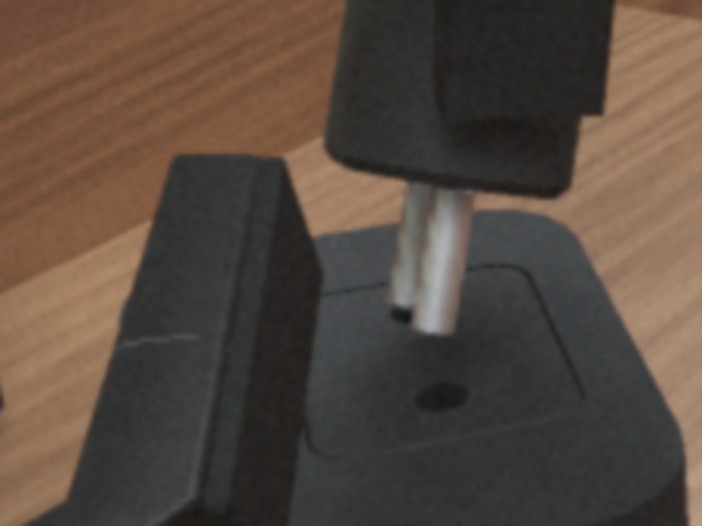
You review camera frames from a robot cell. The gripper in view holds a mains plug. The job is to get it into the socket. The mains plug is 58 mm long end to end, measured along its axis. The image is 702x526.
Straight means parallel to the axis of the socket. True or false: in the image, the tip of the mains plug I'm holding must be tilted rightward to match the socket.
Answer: True

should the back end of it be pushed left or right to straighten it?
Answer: left

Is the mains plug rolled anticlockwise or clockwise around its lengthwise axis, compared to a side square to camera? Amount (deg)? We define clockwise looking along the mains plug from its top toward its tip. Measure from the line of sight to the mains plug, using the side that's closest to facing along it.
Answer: Anticlockwise, 10°

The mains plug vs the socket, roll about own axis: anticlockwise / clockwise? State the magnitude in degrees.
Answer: Clockwise, 1°

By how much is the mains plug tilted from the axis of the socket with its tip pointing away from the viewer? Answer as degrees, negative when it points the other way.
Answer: -22

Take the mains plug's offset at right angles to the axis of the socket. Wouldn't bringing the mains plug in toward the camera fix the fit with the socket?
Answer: No

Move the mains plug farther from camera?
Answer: Yes

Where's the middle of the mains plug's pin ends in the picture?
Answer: [418, 320]

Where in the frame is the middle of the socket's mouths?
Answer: [428, 352]

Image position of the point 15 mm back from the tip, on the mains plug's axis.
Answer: [440, 180]

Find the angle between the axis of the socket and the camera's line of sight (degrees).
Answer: 60°

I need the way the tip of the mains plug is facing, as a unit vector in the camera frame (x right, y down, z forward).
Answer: [-0.15, 0.99, -0.05]

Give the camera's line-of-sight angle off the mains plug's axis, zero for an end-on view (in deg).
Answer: 83°

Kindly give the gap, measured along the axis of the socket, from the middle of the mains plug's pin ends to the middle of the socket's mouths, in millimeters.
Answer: 6.5 mm

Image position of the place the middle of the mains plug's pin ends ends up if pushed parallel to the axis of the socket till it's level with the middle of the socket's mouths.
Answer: [424, 374]
